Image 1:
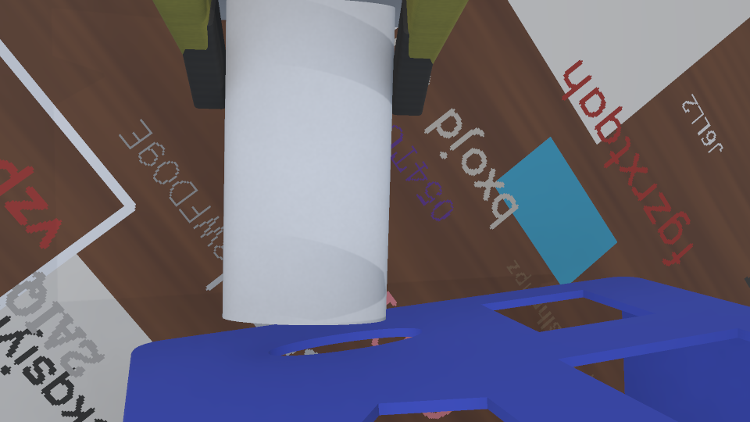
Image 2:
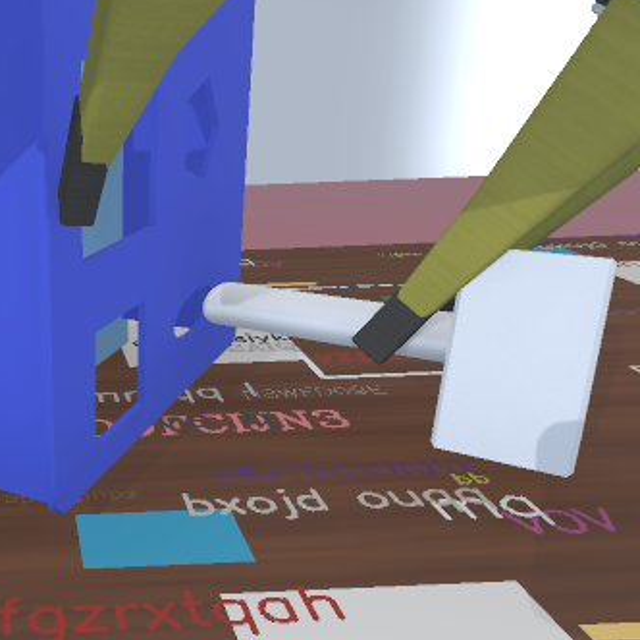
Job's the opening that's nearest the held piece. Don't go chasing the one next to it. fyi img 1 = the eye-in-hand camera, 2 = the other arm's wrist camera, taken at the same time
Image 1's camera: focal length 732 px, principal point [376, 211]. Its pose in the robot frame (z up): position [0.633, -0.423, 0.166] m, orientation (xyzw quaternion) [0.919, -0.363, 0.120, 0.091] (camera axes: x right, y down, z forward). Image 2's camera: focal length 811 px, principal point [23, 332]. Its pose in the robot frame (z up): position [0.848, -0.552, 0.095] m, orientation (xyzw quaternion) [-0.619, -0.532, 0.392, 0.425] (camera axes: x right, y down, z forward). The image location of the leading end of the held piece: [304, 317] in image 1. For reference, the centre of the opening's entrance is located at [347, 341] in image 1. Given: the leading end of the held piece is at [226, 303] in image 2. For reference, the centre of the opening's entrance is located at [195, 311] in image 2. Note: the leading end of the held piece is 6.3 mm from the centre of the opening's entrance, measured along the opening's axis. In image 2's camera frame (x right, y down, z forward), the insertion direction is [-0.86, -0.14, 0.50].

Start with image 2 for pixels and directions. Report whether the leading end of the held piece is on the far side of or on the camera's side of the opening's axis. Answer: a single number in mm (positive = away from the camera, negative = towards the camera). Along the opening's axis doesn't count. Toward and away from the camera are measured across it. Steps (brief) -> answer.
Image 2: tip at [226, 303], opening at [195, 311]
Image 1: tip at [304, 317], opening at [347, 341]
Let g be the gap along the axis, d the offset away from image 2's camera, and s the offset downward in image 2
s ≈ -3.6 mm
In image 2 it looks 8.5 mm out along the axis: 0.95 g + 0.31 d = 8.5
In image 1 it looks -8.2 mm across the axis (right is positive): -1.0 d + 0.09 s = -8.2
Solving: g = 6.4 mm, d = 7.9 mm
Final answer: +7.9
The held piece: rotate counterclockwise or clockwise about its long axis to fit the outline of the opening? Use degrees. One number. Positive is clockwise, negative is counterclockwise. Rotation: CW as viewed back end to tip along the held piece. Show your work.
Across its tip, its midline runs from [223, 323] to [228, 282]
Matched to the opening, that would run from [225, 322] to [227, 282]
So it's rolled about 12° clockwise
Final answer: -12
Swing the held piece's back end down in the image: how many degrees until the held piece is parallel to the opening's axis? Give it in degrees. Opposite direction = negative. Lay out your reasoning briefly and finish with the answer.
Tip at [226, 303]
50 mm back along its center line: [410, 331]
If it were straight, that would be at [414, 327]
The difference has a component of 4.9 px down in the image
At about 3.89 px/mm, that's 4.9 / 3.89 = 1.3 mm
Its back end leans asin(1.3 / 50) = 1° that way, so its tip points up in the image
Final answer: -1
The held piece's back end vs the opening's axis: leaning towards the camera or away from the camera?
towards
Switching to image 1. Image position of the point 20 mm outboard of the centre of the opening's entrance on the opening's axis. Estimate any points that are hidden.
[340, 245]
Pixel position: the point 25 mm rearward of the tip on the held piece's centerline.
[307, 194]
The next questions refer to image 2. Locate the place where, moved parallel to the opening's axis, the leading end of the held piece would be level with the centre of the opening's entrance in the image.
[205, 300]
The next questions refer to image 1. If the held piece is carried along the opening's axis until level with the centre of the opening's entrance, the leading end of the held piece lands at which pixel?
[307, 348]
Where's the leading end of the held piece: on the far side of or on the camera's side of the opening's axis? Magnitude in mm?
2.6 mm to the camera's side
